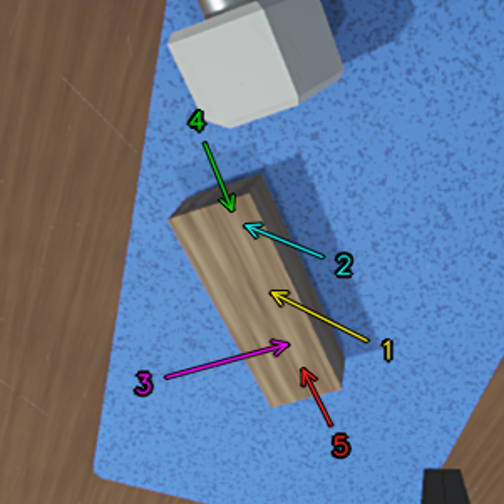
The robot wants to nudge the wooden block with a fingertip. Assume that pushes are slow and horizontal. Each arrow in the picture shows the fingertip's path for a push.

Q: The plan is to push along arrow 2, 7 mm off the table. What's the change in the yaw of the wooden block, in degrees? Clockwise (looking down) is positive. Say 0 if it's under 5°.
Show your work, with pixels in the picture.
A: The push goes from (322, 257) to (246, 225).
In the picture, it goes mostly left.
The center of mass is at (266, 297). Projected to the push's height, it's at (268, 291).
The push's line passes above the center of mass.
Pushing left, above the center of mass, turns it counterclockwise.
Answer: -21
